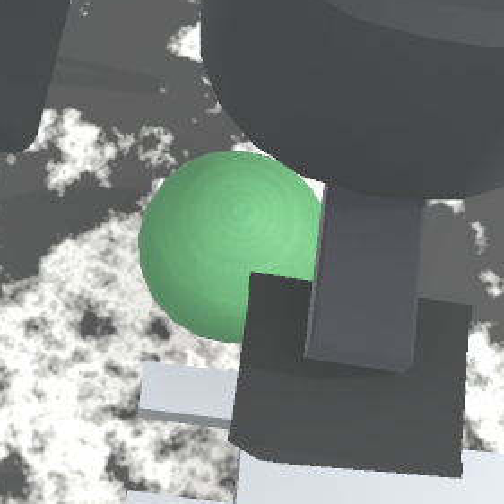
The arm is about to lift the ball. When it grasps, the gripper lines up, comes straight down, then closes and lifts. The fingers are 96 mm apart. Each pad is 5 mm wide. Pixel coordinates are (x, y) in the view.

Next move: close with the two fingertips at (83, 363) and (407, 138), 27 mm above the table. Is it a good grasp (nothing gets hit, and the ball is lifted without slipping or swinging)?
Yes
